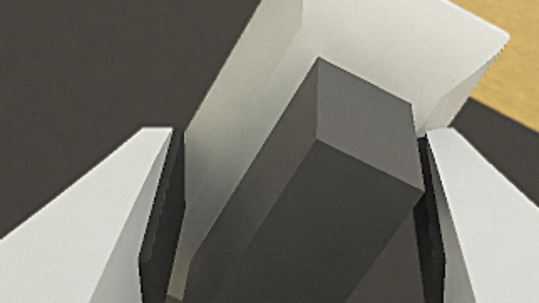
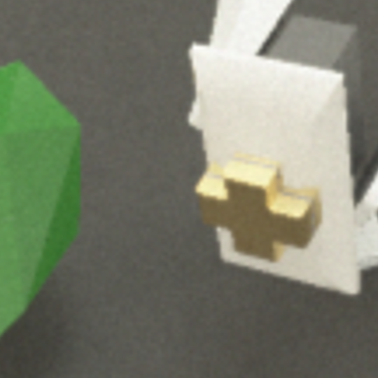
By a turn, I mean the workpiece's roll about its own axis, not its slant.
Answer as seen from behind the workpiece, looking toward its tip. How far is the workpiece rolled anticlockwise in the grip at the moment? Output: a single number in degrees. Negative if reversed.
-29
